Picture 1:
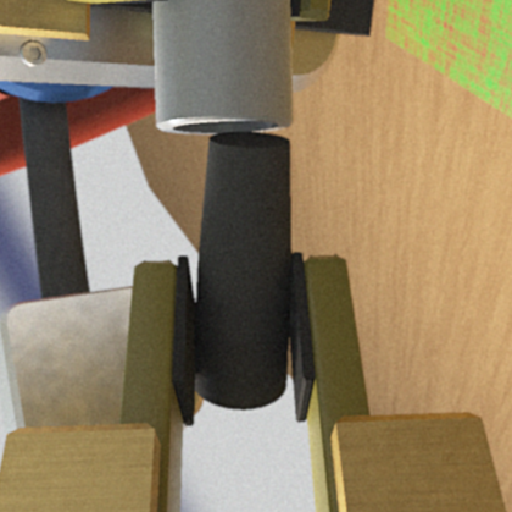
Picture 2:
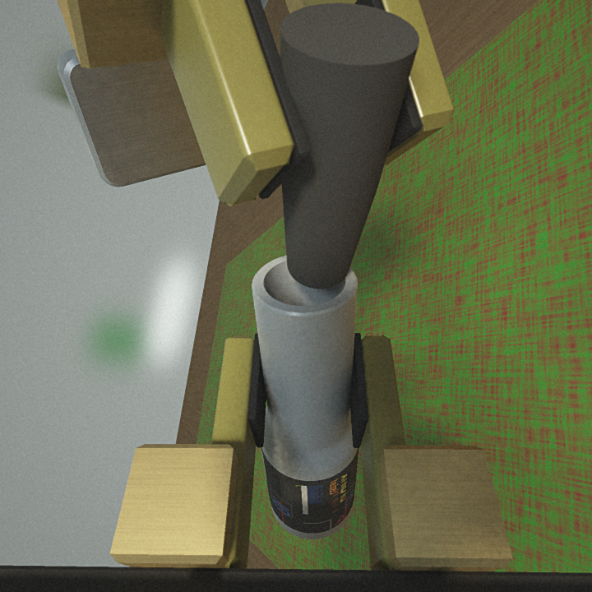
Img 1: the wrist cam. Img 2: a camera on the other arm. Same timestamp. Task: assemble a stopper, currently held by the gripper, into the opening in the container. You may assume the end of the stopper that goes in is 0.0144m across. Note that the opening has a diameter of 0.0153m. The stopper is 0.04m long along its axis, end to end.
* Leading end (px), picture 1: [249, 139]
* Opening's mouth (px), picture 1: [225, 127]
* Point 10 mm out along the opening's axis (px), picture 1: [227, 197]
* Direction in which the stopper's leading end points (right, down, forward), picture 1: [0.04, -0.96, -0.29]
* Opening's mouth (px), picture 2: [304, 279]
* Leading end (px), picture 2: [318, 264]
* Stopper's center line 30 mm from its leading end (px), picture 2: [338, 113]
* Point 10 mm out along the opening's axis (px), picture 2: [302, 232]
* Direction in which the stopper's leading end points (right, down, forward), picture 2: [-0.05, 0.58, 0.81]
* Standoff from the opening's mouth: 2 mm
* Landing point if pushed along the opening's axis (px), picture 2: [318, 272]
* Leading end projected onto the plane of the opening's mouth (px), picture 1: [249, 126]
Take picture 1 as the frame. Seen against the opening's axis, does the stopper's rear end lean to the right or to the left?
Left
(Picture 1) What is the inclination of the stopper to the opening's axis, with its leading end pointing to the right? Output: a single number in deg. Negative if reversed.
3.7
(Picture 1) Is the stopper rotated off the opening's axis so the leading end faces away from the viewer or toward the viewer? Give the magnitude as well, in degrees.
Toward, 16.8°
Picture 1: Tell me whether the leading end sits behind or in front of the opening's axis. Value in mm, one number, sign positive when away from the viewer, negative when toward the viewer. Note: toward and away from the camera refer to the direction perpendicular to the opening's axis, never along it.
-1
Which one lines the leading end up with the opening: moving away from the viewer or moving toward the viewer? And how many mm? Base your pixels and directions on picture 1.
Away, 1 mm
